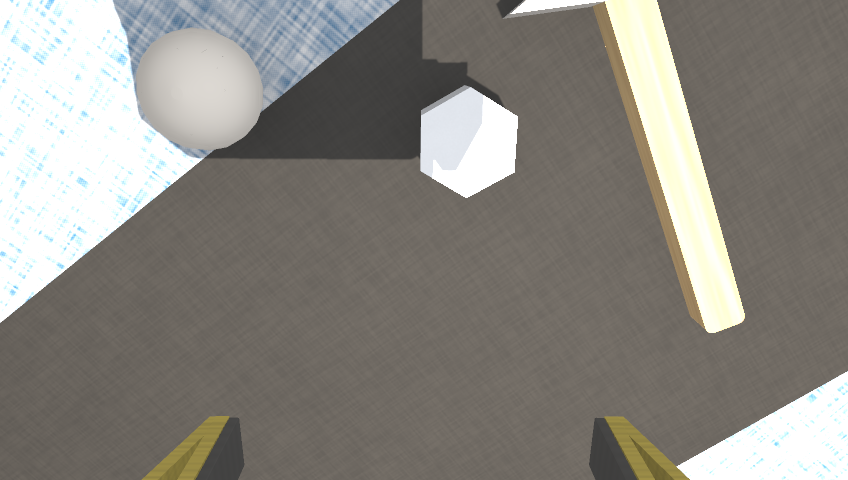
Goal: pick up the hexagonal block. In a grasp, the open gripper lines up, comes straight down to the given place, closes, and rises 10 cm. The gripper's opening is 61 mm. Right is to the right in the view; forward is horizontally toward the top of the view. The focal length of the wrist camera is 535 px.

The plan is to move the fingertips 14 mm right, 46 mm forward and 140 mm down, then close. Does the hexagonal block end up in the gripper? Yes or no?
Yes

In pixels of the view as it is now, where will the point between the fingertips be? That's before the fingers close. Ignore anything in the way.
(453, 111)

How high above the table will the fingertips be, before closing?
16 mm
